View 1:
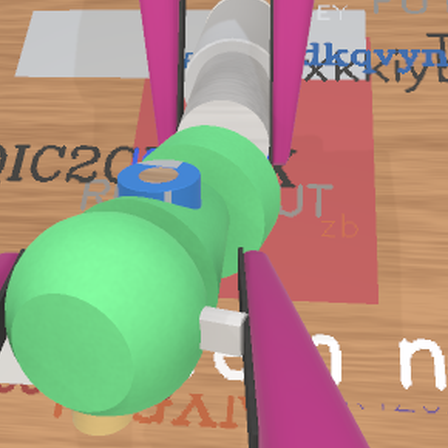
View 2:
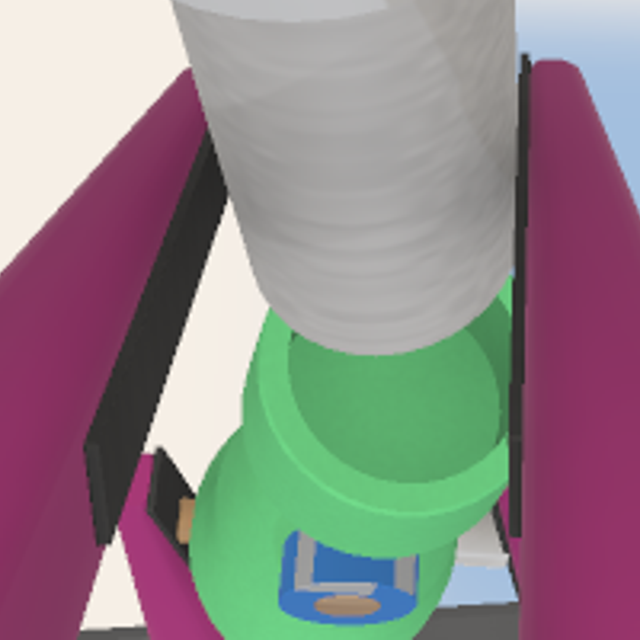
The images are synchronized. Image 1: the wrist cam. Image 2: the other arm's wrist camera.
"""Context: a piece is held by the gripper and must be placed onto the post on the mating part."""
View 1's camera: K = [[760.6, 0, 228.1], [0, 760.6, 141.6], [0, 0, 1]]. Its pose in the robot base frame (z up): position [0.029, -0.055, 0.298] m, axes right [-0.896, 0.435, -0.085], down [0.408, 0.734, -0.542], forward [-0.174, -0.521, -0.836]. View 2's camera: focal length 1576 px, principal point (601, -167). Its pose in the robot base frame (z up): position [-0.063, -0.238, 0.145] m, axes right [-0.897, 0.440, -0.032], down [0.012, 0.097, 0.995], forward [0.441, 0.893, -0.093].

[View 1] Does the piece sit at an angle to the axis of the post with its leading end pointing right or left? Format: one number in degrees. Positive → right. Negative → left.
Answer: 15

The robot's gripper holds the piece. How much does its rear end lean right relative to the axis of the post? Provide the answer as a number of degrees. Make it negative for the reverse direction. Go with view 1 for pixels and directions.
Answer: -15

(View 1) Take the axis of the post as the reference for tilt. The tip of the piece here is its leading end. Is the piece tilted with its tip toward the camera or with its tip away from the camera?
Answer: It's tilted 3° with its tip toward the camera.

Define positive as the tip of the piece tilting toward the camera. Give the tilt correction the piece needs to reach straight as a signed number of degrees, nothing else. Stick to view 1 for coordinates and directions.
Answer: -3
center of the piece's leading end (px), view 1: (214, 190)
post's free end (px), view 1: (222, 145)
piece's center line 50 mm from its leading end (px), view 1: (77, 346)
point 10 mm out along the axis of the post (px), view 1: (218, 162)
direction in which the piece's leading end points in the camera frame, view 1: [0.32, -0.33, 0.89]
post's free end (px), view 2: (386, 225)
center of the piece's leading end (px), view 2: (409, 361)
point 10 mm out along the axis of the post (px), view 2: (396, 288)
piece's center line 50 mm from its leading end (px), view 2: (313, 553)
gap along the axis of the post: 23.6 mm
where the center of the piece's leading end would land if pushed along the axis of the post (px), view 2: (387, 223)
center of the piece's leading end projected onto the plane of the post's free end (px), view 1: (222, 145)
